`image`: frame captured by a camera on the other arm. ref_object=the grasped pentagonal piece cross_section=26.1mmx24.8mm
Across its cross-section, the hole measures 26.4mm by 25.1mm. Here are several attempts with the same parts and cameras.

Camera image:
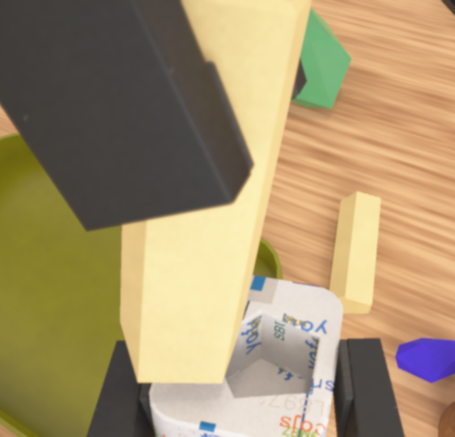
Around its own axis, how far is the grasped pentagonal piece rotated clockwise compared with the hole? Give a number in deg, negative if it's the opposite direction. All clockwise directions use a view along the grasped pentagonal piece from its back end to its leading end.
-1
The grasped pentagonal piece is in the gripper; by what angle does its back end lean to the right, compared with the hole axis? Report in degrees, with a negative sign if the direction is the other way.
9
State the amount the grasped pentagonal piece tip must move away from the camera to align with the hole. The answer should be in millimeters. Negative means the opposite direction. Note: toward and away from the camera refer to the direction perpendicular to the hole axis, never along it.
3.0
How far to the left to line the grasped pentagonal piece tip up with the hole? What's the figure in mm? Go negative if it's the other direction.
-18.8
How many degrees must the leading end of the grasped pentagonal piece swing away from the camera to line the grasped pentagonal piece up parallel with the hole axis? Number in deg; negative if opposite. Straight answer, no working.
-2
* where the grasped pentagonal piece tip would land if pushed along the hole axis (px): (183, 368)
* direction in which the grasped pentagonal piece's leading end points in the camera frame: [-0.18, 0.80, 0.57]

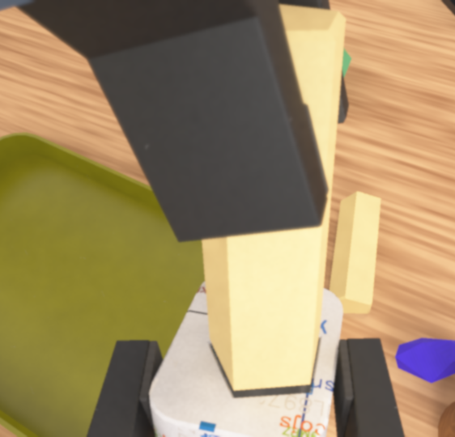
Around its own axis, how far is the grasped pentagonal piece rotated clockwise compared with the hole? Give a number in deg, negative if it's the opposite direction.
0
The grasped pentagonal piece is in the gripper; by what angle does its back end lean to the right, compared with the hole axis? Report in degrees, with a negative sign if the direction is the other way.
-1
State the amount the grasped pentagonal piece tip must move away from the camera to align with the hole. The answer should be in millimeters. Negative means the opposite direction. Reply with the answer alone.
0.0
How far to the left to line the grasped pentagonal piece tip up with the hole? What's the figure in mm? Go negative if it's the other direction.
0.0
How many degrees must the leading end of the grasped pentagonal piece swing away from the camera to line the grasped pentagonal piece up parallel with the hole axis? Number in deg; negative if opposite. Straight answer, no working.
2
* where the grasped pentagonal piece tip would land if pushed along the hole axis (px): (267, 353)
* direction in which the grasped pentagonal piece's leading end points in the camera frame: [-0.01, 0.84, 0.54]

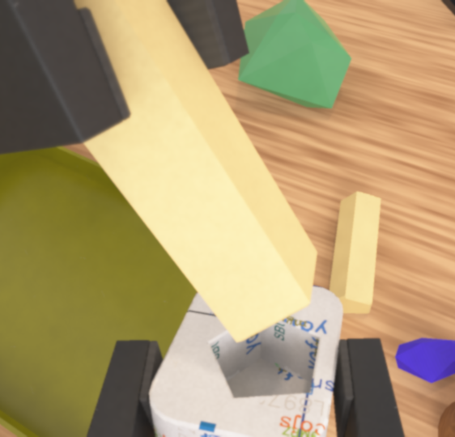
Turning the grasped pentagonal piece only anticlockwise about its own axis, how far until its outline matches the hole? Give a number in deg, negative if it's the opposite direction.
-3
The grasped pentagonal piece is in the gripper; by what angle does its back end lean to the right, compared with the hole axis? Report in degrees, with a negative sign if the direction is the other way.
-31
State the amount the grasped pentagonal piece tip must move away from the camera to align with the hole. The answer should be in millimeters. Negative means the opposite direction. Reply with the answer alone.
-0.1
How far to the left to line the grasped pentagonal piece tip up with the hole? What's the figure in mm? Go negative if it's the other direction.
0.0
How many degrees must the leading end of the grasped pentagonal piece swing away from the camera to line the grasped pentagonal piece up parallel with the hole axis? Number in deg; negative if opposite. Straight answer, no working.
5
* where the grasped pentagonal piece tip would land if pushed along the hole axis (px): (267, 353)
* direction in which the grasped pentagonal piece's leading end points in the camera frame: [0.48, 0.77, 0.42]

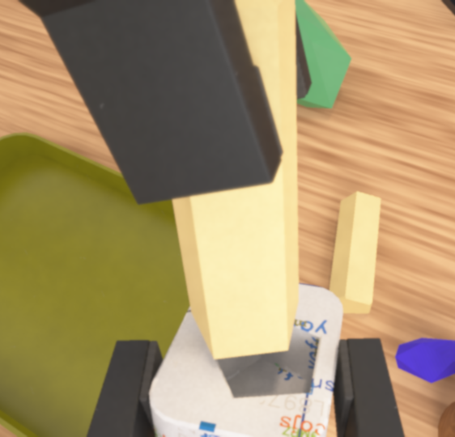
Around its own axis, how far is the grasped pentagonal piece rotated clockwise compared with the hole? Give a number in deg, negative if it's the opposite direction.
-1
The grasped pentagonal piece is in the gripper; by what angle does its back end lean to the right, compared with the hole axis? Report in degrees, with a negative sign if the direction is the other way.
-4
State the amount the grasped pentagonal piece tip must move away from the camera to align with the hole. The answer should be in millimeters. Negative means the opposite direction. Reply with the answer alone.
-6.2
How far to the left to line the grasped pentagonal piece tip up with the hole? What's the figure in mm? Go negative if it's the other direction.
-4.8
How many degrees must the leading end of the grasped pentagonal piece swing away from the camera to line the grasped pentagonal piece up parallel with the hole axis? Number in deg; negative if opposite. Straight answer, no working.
1
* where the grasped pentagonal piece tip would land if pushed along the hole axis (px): (247, 333)
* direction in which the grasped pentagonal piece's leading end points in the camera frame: [0.04, 0.84, 0.55]

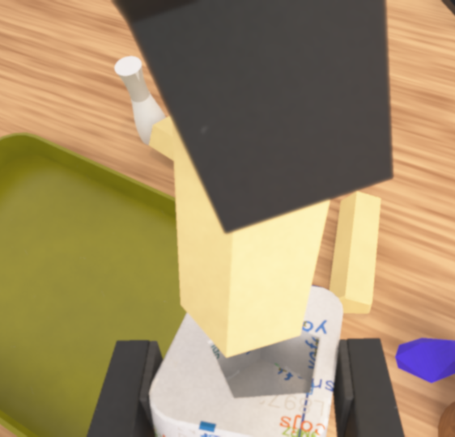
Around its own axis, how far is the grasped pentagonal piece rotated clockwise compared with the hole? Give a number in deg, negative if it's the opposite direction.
-17
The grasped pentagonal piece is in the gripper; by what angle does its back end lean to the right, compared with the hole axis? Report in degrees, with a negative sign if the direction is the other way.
3
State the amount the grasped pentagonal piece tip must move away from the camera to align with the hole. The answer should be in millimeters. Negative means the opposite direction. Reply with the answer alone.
-1.1
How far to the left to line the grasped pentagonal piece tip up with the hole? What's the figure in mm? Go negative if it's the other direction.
-5.2
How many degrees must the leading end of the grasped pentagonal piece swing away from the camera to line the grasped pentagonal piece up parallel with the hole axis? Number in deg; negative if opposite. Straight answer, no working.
-8
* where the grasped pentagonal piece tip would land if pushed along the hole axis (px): (244, 349)
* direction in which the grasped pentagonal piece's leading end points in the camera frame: [-0.09, 0.73, 0.67]

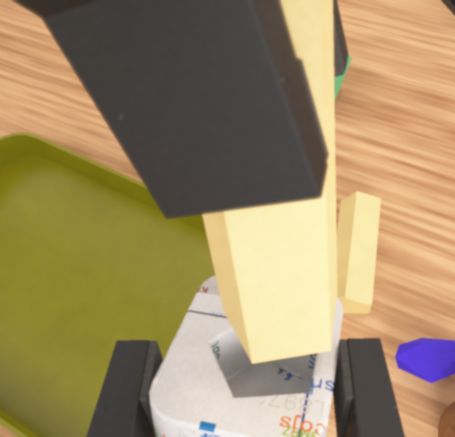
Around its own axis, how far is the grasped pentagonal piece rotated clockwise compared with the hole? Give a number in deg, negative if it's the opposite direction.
-1
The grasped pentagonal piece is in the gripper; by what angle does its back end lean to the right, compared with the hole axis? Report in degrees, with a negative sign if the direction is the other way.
-7
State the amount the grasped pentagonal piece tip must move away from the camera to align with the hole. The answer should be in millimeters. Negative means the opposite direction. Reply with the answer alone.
-1.1
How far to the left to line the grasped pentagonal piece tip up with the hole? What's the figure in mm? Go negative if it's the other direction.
3.4
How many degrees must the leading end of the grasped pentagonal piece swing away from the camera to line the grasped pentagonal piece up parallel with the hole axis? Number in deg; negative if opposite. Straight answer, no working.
-4
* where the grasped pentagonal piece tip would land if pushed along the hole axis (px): (281, 350)
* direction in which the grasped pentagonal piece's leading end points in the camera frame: [0.09, 0.78, 0.62]

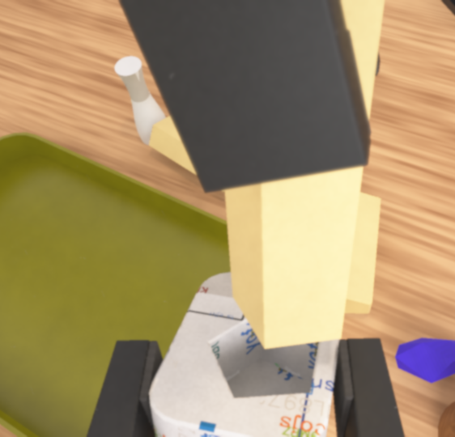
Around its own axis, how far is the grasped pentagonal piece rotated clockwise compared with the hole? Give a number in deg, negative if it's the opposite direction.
-3
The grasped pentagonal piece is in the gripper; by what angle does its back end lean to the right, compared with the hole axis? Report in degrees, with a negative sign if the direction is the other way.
-2
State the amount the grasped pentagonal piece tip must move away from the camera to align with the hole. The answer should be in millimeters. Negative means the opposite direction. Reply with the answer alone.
-4.3
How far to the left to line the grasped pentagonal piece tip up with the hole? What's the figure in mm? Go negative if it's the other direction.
5.2
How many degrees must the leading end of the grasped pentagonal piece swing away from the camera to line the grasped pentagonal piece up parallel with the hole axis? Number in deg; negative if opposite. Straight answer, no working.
-5
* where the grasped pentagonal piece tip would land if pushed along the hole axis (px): (290, 340)
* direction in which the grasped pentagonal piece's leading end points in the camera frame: [0.00, 0.78, 0.63]

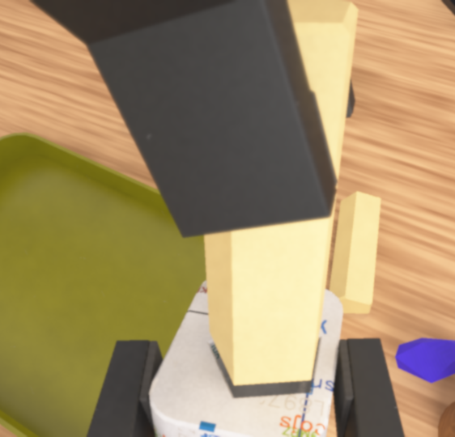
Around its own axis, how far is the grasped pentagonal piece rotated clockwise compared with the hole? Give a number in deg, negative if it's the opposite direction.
0
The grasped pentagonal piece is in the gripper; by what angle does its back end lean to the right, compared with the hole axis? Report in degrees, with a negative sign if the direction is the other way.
0
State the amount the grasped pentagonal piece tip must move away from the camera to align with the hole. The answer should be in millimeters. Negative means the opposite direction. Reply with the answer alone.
0.0
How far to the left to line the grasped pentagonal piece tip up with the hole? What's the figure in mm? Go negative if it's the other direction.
0.0
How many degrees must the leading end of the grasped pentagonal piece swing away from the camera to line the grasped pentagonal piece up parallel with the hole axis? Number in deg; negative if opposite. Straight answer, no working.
0
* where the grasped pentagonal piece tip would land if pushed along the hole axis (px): (267, 353)
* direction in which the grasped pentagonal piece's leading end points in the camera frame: [-0.03, 0.83, 0.56]
